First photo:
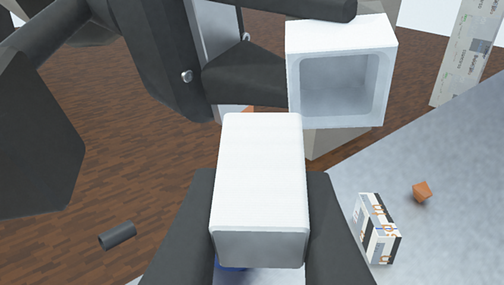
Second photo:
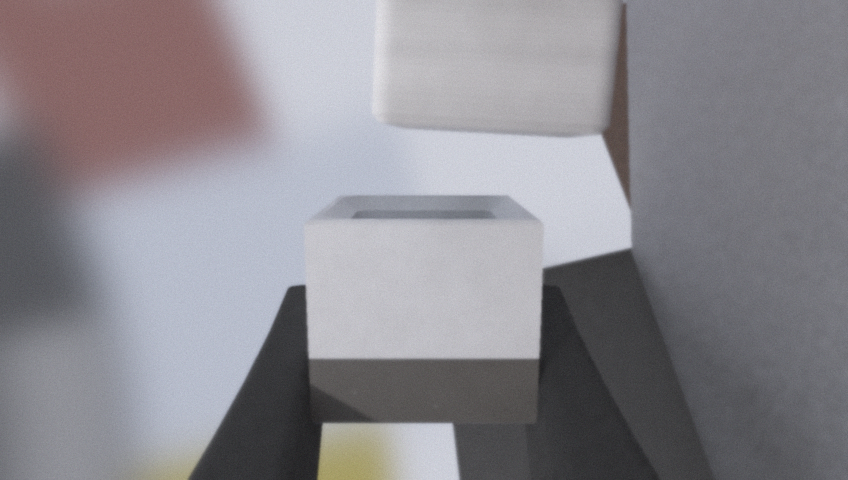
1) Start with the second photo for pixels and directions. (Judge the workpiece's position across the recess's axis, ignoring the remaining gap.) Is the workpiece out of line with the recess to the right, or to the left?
right
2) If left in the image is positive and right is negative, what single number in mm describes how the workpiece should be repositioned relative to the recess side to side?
+6.7 mm
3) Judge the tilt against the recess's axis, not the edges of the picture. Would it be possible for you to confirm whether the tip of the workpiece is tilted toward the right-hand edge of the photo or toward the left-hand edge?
It is tilted toward the left-hand edge.
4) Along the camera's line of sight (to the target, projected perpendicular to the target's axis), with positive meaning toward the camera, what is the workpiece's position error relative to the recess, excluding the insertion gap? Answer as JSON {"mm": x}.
{"mm": 19.6}
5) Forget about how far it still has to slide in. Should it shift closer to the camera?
No
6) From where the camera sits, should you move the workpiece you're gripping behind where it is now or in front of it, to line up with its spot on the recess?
Behind
